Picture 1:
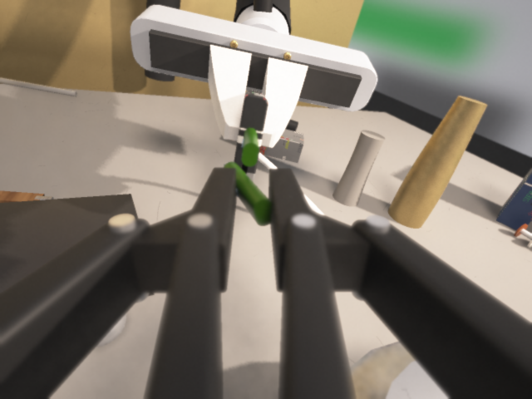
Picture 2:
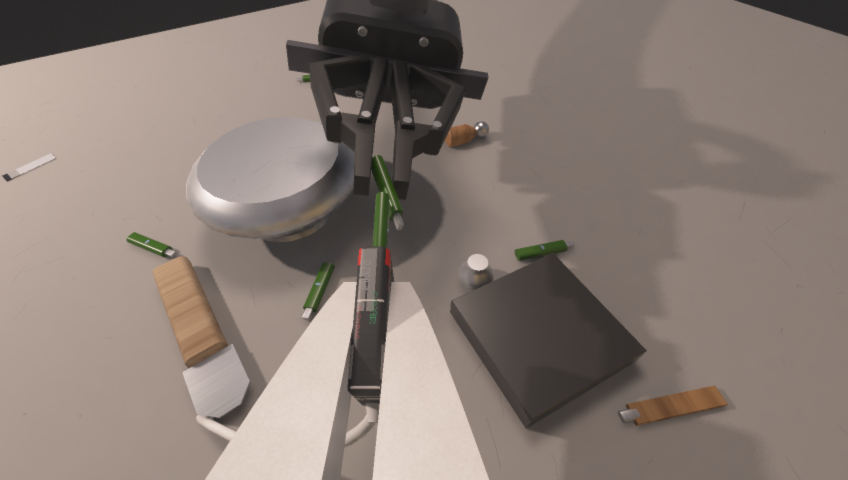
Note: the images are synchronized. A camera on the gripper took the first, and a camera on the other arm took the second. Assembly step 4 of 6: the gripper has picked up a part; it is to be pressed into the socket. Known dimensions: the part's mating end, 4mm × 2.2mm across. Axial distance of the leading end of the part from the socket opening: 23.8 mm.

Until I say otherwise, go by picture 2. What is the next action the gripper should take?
Swing the part's tail end 19 deg right, pivoting on its tip. Twist it 24 deg clockwise, as seen from its tail end. Shift the part 6.9 mm left and 7.2 mm away from the camera. Then push it straight in.
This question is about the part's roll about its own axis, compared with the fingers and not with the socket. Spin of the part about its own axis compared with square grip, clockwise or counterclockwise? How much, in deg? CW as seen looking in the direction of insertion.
Hard to tell from this view: probably between 1 deg counterclockwise and 30 deg counterclockwise. A closer look or another angle would help.
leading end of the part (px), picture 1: (227, 167)
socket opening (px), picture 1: (244, 169)
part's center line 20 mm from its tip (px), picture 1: (243, 186)
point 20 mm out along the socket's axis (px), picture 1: (243, 183)
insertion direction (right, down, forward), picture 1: [-0.05, -0.37, 0.93]
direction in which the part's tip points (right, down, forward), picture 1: [-0.36, -0.41, 0.84]
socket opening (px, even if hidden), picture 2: (382, 283)
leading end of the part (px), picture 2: (400, 227)
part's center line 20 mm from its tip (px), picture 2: (387, 192)
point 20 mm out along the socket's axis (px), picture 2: (384, 242)
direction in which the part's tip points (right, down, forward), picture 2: [0.32, 0.82, -0.47]
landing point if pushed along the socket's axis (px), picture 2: (399, 277)
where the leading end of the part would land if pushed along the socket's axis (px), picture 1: (230, 152)
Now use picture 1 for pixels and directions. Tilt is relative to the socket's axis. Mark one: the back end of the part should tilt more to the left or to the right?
left
